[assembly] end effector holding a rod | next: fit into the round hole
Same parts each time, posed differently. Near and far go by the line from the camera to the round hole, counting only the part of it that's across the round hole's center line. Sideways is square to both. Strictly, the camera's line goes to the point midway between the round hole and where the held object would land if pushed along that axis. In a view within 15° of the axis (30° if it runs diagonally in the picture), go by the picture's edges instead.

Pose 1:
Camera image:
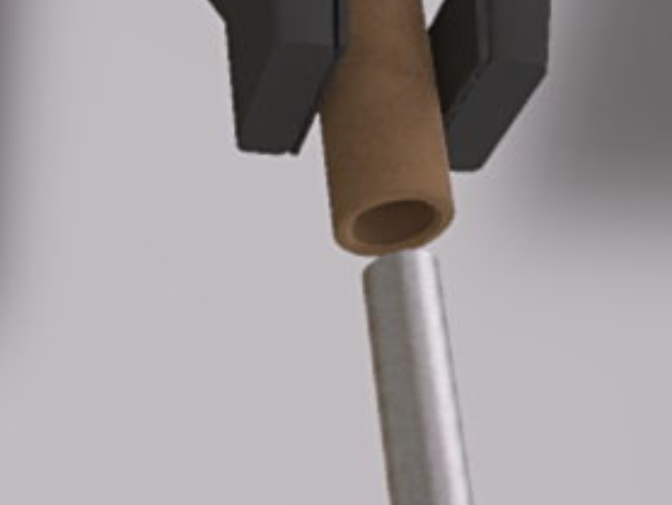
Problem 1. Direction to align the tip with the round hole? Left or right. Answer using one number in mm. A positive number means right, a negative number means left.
0.0
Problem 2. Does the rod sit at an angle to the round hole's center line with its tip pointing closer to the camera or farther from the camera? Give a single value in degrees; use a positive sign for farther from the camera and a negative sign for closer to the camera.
0.0
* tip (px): [399, 270]
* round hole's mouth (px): [393, 227]

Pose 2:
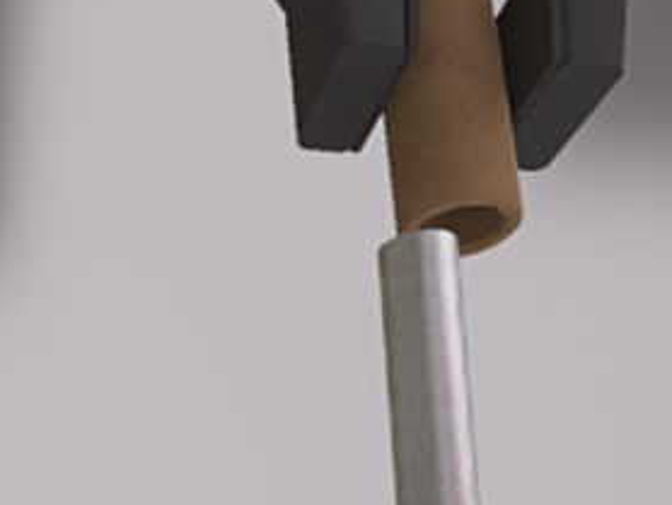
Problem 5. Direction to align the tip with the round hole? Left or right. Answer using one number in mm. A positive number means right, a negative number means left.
4.3
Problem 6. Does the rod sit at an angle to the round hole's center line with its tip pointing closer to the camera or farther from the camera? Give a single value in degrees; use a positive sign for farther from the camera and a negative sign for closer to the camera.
-4.1
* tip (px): [417, 247]
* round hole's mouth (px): [459, 231]

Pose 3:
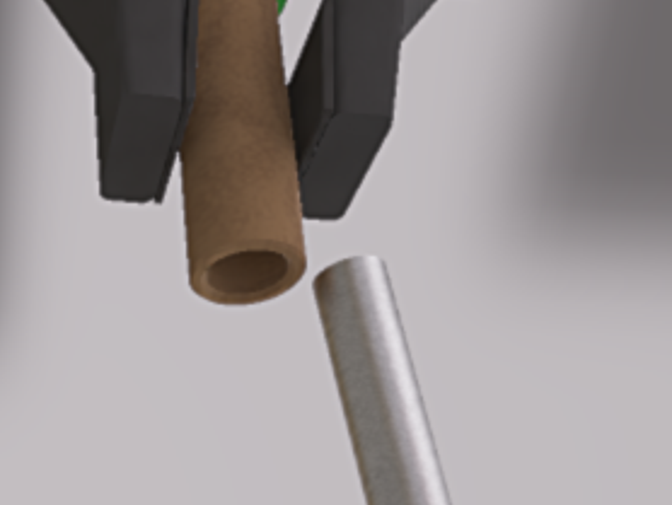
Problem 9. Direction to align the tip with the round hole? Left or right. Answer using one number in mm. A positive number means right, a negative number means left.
-10.6
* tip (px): [348, 276]
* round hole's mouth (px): [247, 276]

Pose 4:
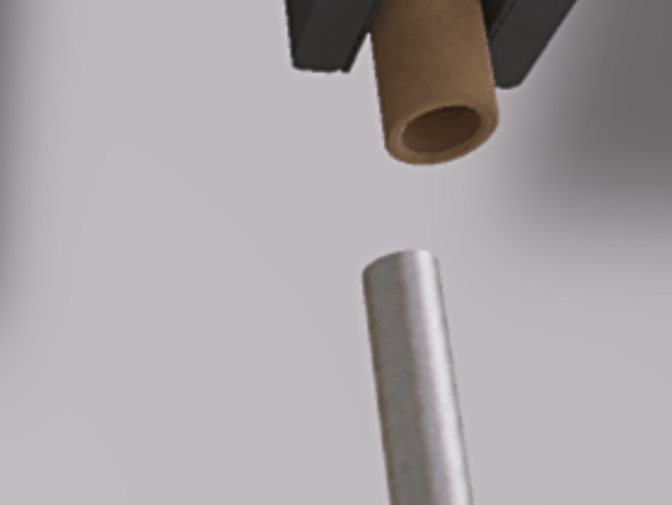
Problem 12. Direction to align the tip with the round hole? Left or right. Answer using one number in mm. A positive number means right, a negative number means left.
6.4
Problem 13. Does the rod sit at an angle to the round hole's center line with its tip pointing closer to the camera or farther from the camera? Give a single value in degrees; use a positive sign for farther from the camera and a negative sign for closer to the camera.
0.0
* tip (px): [399, 270]
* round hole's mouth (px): [441, 133]
